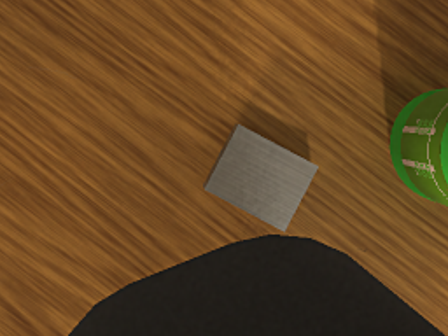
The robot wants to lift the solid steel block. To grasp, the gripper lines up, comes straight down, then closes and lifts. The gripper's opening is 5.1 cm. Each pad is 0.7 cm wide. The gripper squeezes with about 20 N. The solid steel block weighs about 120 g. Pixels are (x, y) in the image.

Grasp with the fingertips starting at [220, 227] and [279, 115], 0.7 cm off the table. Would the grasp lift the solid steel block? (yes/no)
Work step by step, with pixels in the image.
Way in: clear.
The fingers overlap it by 0.8 cm from their tips.
Width at the pads: 2.8 cm
Once gripped, the pads press on it head-on.
Weight: about 120 g
Center of mass: [259, 176], 0.4 cm horizontally from the middle of where it's gripped
The pads can hold that.
Answer: yes
